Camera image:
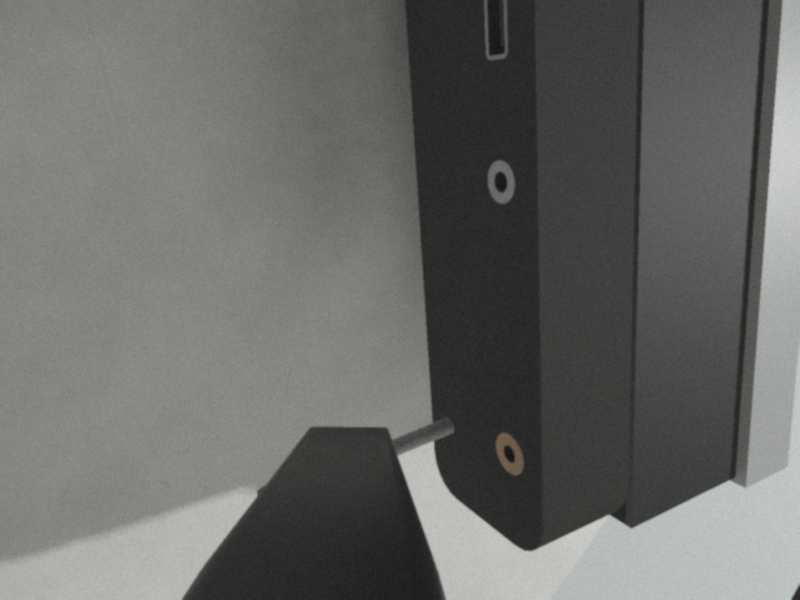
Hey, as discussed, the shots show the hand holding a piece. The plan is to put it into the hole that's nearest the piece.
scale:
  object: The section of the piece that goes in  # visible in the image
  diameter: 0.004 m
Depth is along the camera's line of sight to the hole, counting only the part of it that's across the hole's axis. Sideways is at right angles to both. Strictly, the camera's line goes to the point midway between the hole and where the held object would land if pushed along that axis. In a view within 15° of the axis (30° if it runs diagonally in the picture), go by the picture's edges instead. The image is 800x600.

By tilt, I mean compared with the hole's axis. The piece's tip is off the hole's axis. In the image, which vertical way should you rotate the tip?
Down

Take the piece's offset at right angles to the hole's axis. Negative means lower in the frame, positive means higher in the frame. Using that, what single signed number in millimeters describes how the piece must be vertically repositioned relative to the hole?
-11 mm

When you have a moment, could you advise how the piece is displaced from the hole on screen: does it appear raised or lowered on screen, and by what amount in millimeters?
Raised, 11 mm

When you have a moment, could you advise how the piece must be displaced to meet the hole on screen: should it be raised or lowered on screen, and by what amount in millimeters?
Lowered, 11 mm

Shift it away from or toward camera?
Toward

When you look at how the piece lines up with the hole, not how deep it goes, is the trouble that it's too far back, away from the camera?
Yes
